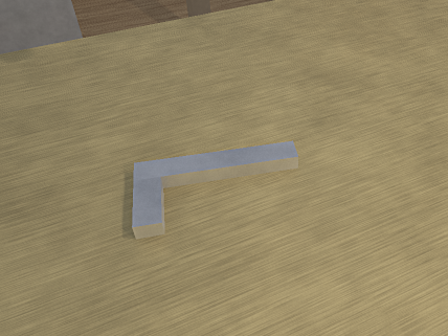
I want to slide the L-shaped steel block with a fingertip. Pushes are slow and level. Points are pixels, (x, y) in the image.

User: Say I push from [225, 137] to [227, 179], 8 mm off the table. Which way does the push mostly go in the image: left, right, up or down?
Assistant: down

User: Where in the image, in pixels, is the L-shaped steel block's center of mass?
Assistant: [200, 175]

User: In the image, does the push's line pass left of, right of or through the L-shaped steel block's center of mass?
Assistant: Right of it

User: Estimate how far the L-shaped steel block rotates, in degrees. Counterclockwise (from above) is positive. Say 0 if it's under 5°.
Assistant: -30
